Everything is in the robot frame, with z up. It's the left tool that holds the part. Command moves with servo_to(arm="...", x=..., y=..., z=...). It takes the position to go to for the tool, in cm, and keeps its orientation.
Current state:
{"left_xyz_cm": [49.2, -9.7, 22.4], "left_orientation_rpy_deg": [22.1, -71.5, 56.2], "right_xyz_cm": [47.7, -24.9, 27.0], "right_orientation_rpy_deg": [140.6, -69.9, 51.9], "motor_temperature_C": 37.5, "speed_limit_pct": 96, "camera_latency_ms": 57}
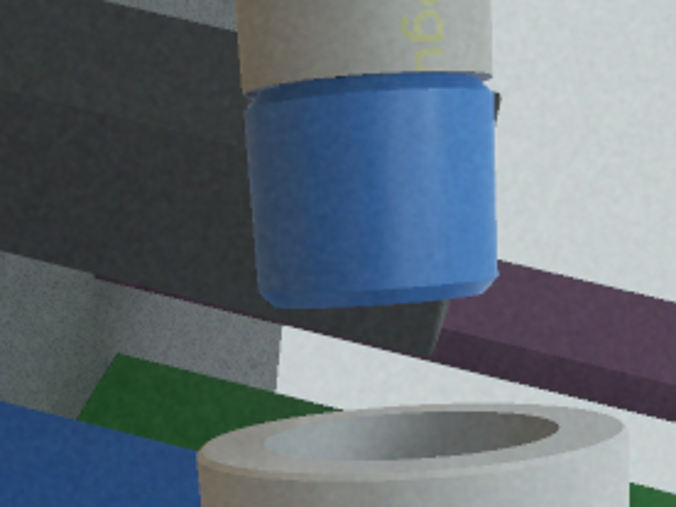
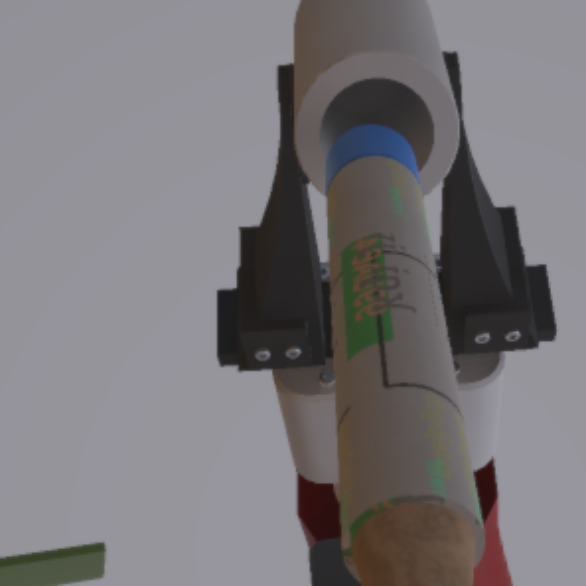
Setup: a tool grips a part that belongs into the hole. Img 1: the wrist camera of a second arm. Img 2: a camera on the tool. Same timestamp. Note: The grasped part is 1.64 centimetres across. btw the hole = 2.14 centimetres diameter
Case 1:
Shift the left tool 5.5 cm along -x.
servo_to(arm="left", x=43.7, y=-9.7, z=22.4)
